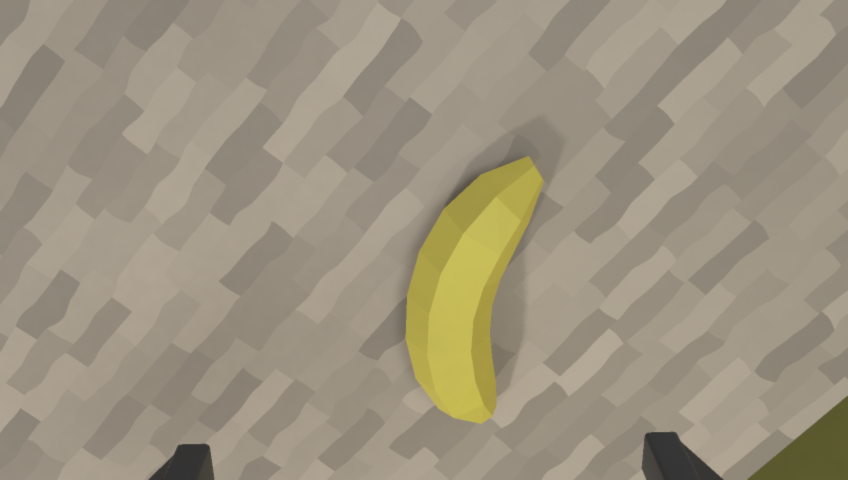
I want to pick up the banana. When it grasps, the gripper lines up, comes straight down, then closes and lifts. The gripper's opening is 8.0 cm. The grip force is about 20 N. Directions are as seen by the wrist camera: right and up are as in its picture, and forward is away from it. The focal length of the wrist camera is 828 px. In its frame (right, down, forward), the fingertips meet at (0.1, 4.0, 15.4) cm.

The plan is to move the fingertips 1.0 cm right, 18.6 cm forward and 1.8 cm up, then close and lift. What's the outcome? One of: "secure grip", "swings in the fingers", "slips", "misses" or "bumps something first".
secure grip
